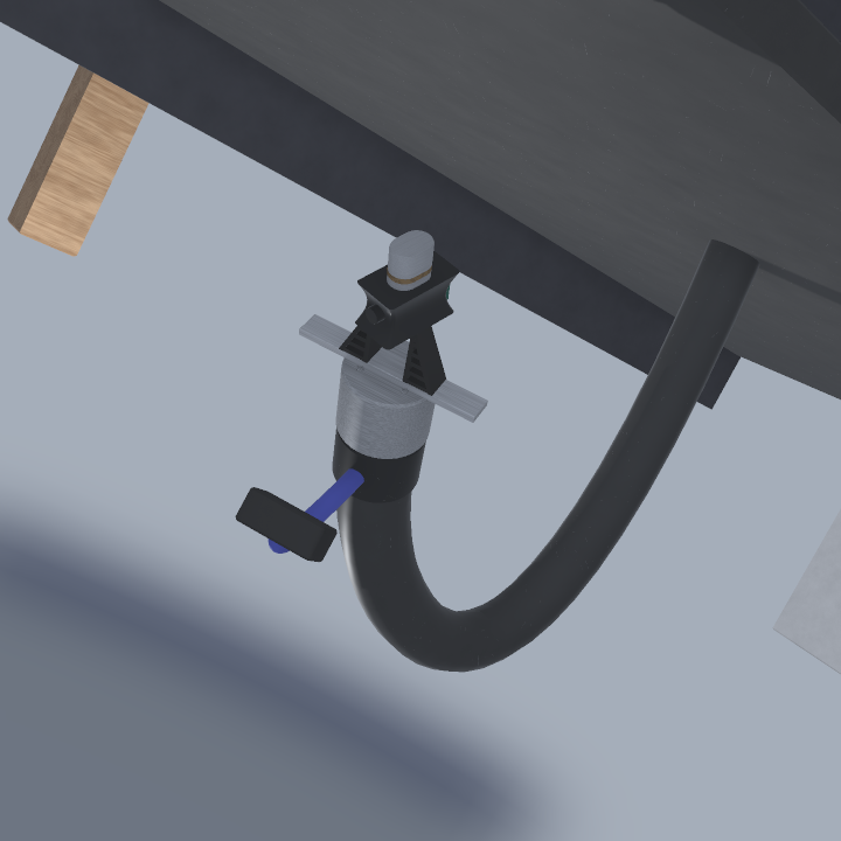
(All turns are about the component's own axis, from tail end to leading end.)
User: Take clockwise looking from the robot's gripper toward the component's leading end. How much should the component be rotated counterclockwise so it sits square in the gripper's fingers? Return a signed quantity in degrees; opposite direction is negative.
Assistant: -18
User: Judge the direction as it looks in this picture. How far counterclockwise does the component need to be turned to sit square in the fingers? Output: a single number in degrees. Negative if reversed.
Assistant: 18
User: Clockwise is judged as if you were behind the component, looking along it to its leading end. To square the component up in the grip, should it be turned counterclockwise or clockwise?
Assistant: Clockwise
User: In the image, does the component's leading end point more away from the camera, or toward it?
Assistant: Toward
